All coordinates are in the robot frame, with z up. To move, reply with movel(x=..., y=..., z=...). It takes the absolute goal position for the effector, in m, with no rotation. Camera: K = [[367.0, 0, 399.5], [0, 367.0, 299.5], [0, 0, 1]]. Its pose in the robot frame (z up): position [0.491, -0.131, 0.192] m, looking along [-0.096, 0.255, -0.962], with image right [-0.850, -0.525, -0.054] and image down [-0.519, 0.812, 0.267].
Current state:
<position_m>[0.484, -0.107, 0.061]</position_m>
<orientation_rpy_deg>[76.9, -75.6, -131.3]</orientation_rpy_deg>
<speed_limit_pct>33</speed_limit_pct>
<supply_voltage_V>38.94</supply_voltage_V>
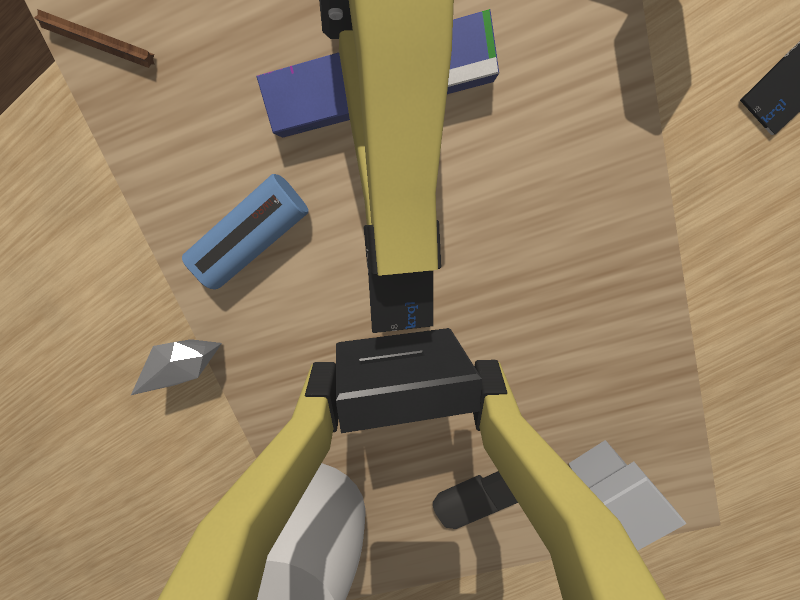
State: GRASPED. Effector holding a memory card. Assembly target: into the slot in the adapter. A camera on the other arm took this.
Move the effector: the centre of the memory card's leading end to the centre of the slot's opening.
movel(x=0.482, y=-0.095, z=0.061)
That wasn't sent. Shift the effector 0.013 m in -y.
movel(x=0.484, y=-0.120, z=0.061)
